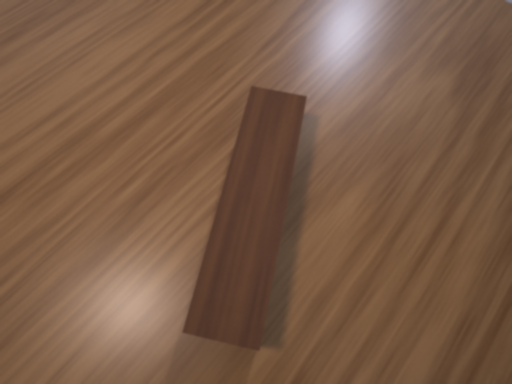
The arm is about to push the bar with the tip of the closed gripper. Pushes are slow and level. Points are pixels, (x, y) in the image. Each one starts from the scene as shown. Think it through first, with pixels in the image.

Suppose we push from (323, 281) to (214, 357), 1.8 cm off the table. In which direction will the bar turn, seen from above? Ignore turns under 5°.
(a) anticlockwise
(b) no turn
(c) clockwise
Center of mass: (254, 203)
Looking along the push, its line passes 5.4 cm left of the center of mass.
Pushing on the left turns it clockwise.
Answer: c

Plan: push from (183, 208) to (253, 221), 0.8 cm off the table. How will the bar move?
Center of mass: (254, 203)
Looking along the push, its line passes 0.9 cm right of the center of mass.
Pushing on the right turns it counterclockwise.
Answer: It slides, and turns counterclockwise by about 25° (seen from above).

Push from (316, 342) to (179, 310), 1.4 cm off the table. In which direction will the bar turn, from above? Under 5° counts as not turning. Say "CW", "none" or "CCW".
Center of mass: (254, 203)
Looking along the push, its line passes 6.2 cm left of the center of mass.
Pushing on the left turns it clockwise.
Answer: CW

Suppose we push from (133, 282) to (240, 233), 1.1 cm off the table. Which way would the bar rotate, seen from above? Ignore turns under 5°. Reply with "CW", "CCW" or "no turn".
Center of mass: (254, 203)
Looking along the push, its line passes 1.2 cm right of the center of mass.
Pushing on the right turns it counterclockwise.
Answer: CCW

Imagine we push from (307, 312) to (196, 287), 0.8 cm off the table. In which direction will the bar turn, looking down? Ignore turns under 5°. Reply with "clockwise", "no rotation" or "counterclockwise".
Center of mass: (254, 203)
Looking along the push, its line passes 4.9 cm left of the center of mass.
Pushing on the left turns it clockwise.
Answer: clockwise

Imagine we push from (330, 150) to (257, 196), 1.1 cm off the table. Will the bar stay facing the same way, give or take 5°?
Center of mass: (254, 203)
Looking along the push, its line passes 0.3 cm right of the center of mass.
The fingertip meets that side 46° from head-on, so it slides along it, and the force ends up right of the center of mass.
That turns it counterclockwise.
Answer: No
